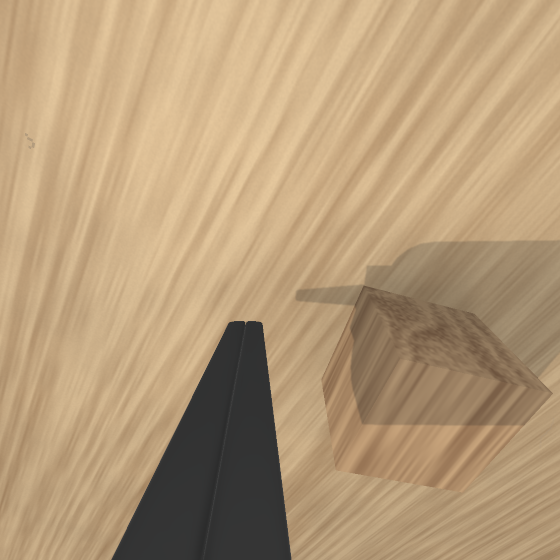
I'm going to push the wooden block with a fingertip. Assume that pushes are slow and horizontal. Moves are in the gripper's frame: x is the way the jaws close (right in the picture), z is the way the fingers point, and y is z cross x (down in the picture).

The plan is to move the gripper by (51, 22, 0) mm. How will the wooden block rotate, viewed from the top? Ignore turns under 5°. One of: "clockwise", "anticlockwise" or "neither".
neither

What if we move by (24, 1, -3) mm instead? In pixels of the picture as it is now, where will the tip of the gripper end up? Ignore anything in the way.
(323, 336)
